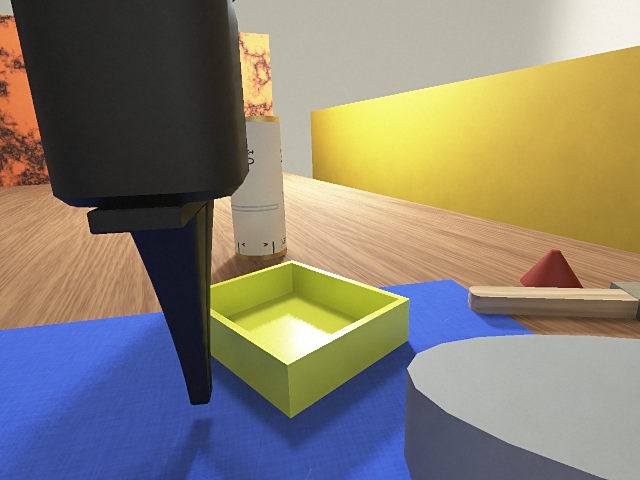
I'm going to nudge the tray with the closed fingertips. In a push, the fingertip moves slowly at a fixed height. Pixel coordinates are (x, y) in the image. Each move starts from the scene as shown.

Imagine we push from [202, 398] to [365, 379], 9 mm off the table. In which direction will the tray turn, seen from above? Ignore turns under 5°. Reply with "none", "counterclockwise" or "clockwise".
counterclockwise

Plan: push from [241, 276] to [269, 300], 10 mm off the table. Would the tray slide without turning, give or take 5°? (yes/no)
yes

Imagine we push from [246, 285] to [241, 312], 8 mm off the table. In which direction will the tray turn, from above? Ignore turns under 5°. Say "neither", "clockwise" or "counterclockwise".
counterclockwise

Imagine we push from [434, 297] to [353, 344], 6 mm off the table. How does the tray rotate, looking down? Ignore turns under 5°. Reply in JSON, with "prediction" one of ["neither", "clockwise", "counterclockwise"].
{"prediction": "clockwise"}

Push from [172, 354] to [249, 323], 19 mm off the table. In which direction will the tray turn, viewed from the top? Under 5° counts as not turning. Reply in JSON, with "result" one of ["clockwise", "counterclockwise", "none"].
{"result": "none"}

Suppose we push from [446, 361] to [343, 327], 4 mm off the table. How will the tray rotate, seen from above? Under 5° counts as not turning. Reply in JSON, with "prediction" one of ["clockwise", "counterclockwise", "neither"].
{"prediction": "counterclockwise"}

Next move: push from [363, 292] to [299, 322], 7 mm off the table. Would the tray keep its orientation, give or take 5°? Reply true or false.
true

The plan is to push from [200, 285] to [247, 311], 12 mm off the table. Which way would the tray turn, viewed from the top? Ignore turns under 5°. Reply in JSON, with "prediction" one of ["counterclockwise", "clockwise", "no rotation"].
{"prediction": "counterclockwise"}
